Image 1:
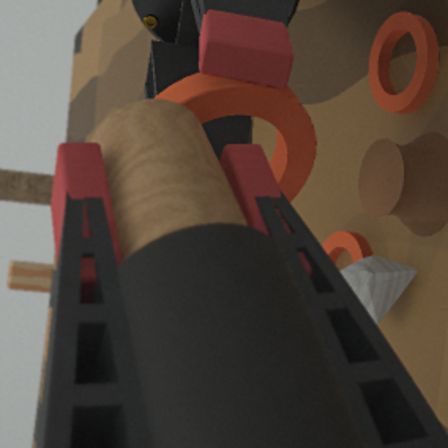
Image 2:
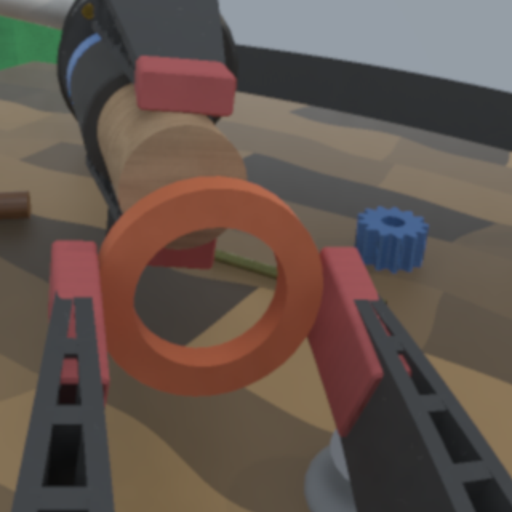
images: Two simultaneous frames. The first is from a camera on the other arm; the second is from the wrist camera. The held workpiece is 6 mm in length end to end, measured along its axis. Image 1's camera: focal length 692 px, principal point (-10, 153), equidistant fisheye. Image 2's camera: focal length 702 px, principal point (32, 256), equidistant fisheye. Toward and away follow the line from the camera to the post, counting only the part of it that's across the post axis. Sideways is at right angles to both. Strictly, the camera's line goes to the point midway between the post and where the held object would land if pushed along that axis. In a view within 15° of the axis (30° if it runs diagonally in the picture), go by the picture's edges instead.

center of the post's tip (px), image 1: (147, 149)
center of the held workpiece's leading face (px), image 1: (225, 170)
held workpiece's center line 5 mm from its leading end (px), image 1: (218, 154)
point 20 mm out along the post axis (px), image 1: (128, 94)
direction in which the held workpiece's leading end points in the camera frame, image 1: [0.02, 0.61, -0.79]
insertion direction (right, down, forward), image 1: [0.02, 0.58, -0.82]
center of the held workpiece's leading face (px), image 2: (205, 283)
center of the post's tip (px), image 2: (184, 189)
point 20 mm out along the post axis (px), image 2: (213, 239)
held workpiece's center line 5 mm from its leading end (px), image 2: (210, 297)
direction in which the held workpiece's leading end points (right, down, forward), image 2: [0.04, -0.42, 0.90]
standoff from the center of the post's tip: 1 mm
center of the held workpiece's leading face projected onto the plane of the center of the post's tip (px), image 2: (203, 280)
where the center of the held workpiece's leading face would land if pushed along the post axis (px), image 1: (226, 173)
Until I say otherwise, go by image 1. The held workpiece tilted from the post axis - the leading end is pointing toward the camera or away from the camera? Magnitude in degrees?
2° away
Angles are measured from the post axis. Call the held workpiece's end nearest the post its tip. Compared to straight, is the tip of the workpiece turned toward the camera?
No
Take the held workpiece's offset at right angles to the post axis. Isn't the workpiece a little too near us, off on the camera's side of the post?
No
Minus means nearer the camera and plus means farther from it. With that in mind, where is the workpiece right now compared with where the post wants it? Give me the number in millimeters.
+13 mm
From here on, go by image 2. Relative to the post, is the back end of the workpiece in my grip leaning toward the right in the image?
No
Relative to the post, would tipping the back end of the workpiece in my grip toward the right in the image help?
Yes
